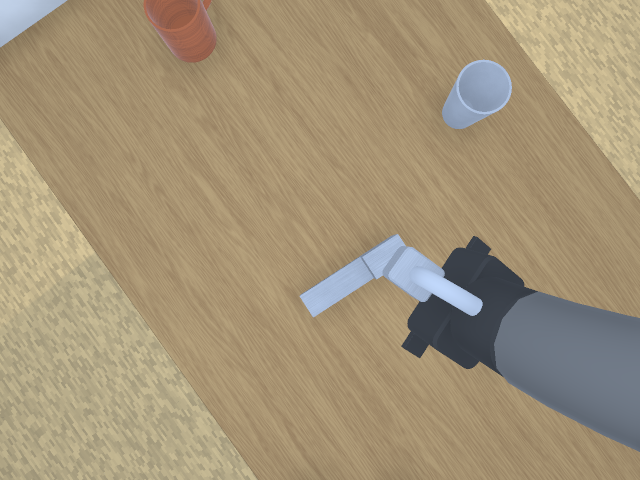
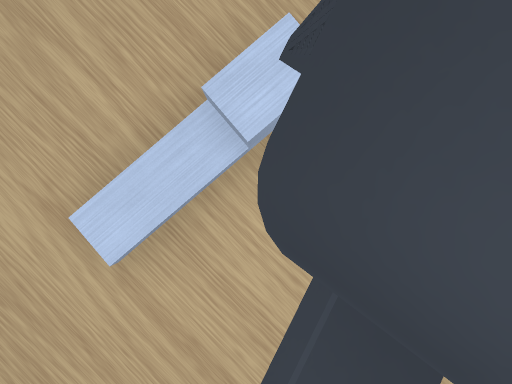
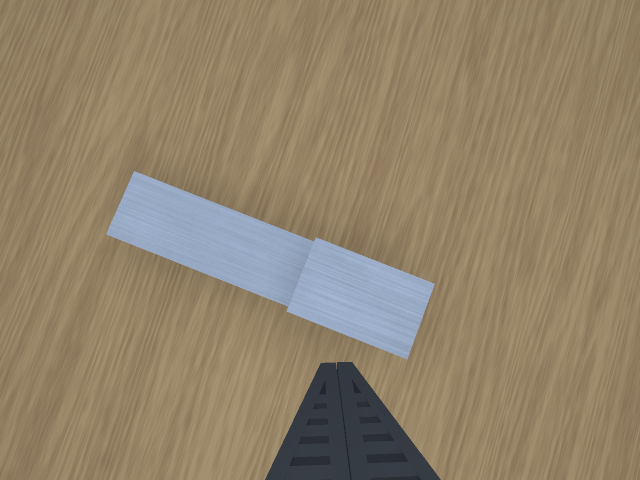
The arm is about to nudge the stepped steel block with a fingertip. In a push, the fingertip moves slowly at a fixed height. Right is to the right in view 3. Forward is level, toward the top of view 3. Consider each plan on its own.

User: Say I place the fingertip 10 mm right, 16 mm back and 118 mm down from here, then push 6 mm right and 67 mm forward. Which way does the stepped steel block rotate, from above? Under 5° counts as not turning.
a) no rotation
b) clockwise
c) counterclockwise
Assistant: c

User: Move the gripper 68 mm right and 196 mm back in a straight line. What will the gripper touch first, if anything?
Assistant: Nothing

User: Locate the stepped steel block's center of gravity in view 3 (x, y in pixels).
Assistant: (298, 272)
